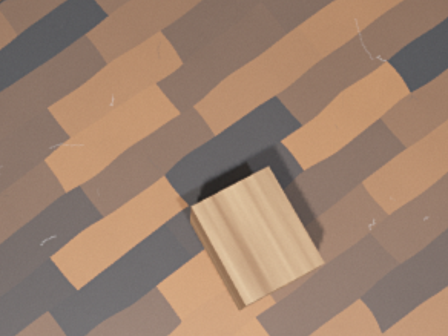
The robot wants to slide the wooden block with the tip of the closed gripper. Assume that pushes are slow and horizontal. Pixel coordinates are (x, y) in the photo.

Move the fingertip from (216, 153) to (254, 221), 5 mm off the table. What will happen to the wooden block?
It slides, and turns clockwise by about 25° (seen from above).

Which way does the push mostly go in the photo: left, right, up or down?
down
